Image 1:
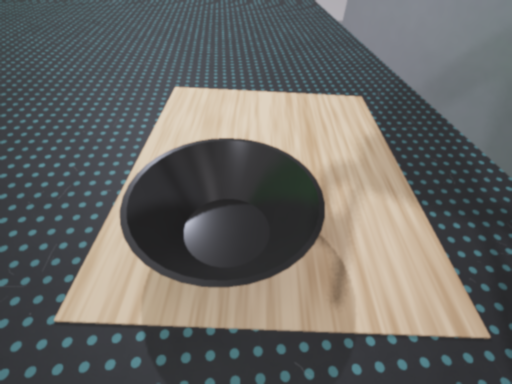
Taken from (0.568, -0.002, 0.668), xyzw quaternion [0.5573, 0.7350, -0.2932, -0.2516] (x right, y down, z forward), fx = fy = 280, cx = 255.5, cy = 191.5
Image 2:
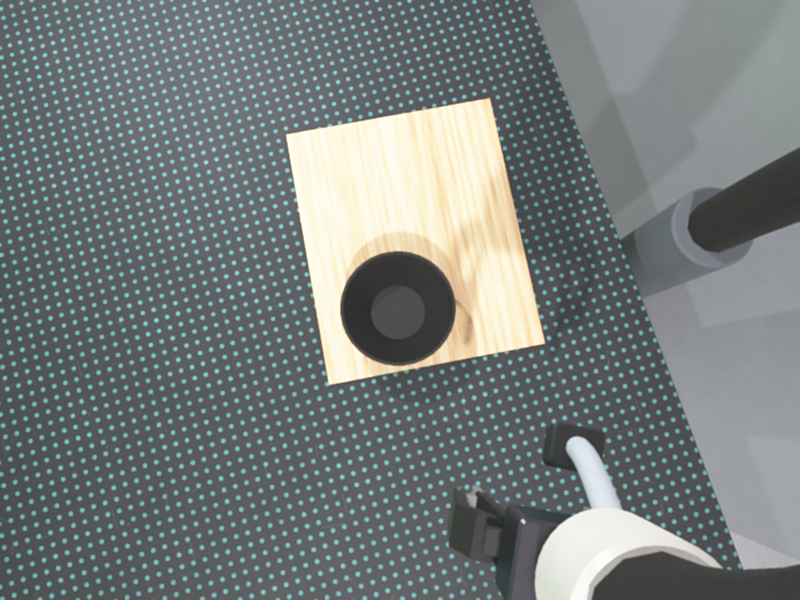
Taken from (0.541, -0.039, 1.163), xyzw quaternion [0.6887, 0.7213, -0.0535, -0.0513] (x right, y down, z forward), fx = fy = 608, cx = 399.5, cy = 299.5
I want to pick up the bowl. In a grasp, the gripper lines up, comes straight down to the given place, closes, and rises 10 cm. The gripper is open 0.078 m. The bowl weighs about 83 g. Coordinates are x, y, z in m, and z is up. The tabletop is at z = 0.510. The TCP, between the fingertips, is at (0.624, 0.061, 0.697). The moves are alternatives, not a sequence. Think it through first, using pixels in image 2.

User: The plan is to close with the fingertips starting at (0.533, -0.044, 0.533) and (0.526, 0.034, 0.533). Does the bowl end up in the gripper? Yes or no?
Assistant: Open fingertips: (394, 382) and (470, 379)
Their height above the table: 0.023 m
Way in: clear.
Between the pads: nothing. They close 0.006 m to the side of it.
Answer: No

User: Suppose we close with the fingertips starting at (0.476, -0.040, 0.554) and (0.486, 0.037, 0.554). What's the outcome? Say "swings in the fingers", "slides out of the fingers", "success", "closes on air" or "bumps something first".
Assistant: Open fingertips: (401, 325) and (477, 339)
Their height above the table: 0.044 m
Way in: clear.
Between the pads: nothing. They close 0.006 m short of it.
Answer: closes on air
